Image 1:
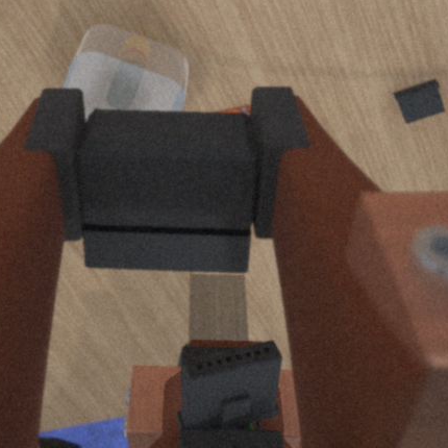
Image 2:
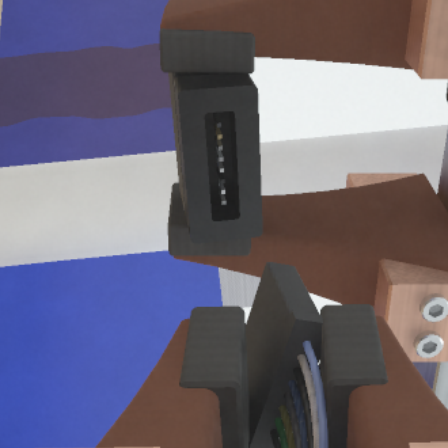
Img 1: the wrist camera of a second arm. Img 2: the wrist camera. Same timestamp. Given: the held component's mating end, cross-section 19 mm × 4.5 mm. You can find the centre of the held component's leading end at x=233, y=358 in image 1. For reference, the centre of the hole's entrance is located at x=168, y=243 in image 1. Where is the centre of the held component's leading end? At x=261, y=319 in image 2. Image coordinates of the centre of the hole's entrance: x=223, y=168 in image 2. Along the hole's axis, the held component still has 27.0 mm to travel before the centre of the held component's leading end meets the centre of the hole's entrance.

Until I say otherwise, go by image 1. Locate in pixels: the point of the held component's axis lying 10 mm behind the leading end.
x=230, y=393
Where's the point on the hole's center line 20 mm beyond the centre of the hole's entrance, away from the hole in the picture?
x=167, y=324
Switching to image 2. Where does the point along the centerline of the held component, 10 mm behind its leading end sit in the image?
x=277, y=358
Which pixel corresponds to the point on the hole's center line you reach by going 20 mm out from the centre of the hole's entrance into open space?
x=242, y=221
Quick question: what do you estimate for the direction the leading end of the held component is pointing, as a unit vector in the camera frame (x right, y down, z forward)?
[-0.23, -0.49, 0.84]
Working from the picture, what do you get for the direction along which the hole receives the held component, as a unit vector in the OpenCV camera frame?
[-0.21, -0.51, 0.83]
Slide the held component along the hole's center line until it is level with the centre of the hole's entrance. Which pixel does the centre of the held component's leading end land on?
x=234, y=235
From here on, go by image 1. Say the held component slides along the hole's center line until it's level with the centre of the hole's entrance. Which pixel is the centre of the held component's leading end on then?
x=241, y=251
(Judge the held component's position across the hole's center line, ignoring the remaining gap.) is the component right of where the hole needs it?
yes
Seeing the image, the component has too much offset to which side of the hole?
The right
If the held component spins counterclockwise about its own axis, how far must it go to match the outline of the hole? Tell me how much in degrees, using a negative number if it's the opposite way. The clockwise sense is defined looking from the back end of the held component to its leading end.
+18.9
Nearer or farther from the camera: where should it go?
farther
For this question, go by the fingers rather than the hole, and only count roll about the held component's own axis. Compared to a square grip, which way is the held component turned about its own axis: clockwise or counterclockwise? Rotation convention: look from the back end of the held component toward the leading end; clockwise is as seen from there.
Clockwise
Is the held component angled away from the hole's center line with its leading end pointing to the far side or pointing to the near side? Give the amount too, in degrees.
1.6 degrees to the far side
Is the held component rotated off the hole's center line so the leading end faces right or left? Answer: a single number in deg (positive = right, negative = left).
+1.3
